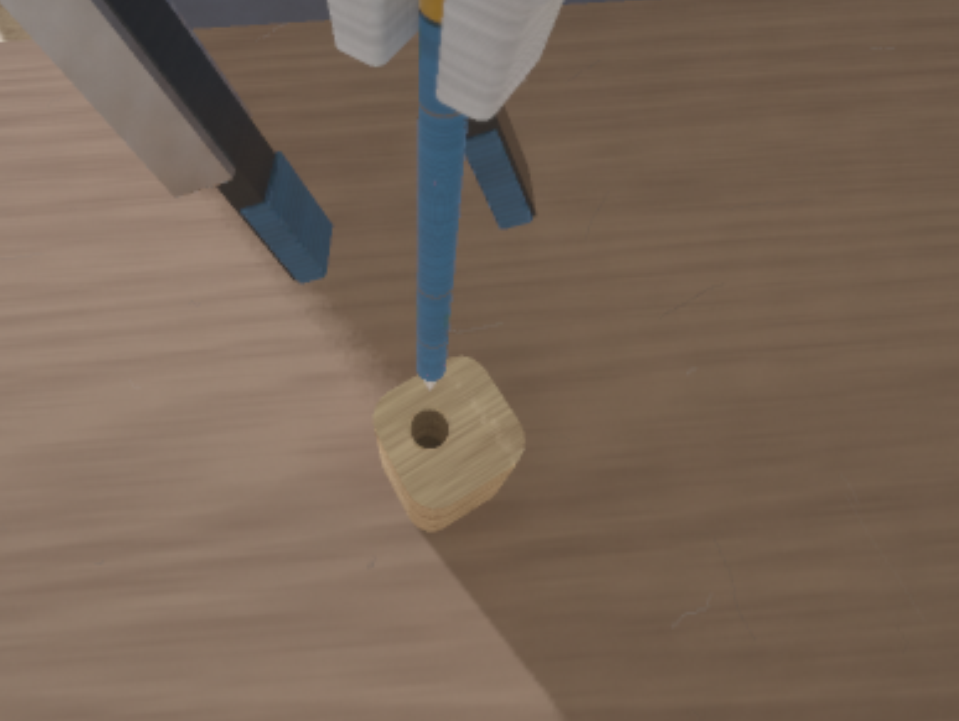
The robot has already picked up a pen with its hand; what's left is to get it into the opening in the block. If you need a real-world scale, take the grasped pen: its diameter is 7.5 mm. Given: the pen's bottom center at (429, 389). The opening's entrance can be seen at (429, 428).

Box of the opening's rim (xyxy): [410, 408, 448, 448]
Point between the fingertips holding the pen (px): (437, 48)
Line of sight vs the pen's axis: 23°
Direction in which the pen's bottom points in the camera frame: [0.02, 0.62, 0.79]
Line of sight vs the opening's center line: 13°
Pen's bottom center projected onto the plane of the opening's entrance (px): (428, 416)
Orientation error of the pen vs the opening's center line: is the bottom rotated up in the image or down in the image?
Down
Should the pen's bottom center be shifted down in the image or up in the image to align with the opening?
Down
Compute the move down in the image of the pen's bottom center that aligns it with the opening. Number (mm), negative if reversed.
3.4
